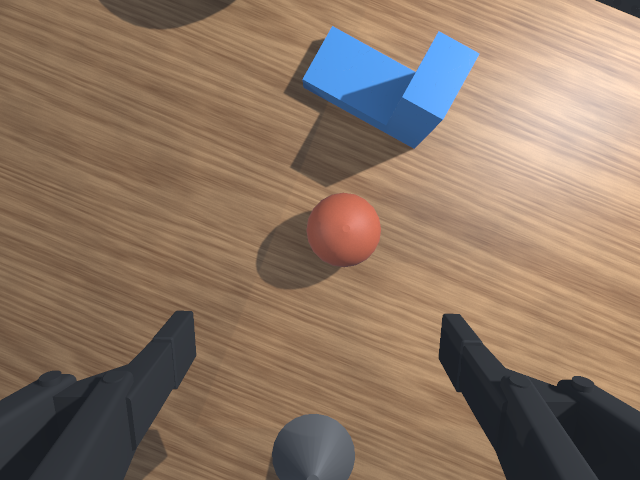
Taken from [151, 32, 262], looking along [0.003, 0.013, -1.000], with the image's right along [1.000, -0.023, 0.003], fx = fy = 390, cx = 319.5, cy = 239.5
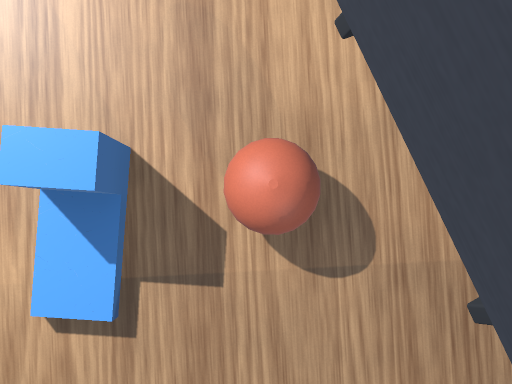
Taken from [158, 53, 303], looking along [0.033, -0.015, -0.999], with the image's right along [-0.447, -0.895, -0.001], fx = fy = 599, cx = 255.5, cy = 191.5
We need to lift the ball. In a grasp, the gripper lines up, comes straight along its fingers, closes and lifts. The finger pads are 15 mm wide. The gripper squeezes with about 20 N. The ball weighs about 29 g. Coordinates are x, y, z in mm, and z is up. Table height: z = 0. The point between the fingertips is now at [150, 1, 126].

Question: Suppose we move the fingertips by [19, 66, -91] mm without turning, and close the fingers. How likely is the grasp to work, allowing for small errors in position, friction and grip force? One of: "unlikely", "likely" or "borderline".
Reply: unlikely

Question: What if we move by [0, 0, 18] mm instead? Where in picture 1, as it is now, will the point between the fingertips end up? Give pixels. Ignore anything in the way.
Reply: [317, 349]

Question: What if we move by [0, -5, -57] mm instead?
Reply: [318, 317]

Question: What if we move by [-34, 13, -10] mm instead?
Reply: [227, 296]

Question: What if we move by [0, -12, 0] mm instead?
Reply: [317, 369]

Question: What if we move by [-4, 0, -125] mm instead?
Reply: [312, 292]

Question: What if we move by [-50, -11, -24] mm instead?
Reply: [195, 350]

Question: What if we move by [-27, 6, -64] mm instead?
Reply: [265, 295]

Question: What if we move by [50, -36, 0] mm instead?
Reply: [463, 436]
